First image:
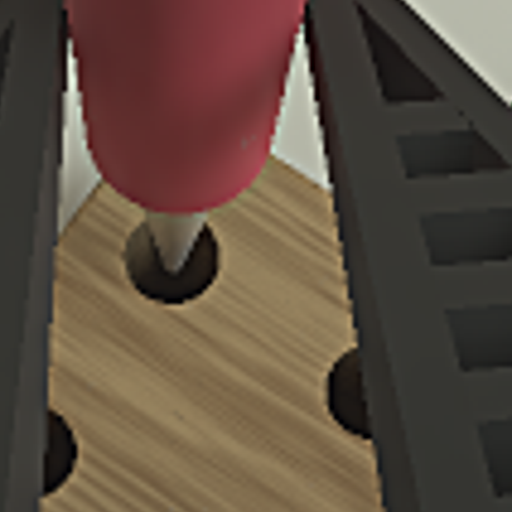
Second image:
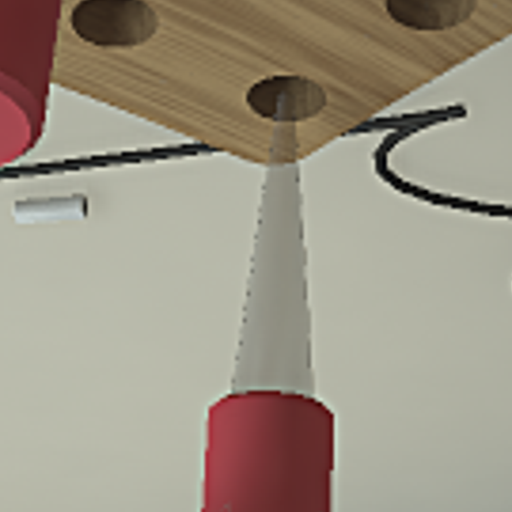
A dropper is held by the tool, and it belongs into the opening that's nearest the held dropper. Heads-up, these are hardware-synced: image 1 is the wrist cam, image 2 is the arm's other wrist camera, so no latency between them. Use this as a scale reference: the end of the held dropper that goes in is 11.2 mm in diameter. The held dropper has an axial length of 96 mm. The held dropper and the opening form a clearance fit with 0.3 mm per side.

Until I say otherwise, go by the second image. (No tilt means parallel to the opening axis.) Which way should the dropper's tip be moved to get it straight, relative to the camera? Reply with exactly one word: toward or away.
away
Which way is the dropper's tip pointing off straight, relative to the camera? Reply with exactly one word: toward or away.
toward
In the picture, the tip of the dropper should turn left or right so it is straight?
left
